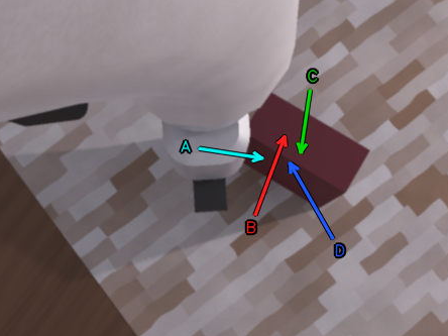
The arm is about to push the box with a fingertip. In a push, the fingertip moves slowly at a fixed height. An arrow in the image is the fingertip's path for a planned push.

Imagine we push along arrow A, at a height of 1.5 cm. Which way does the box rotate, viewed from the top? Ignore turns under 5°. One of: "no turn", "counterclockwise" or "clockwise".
no turn
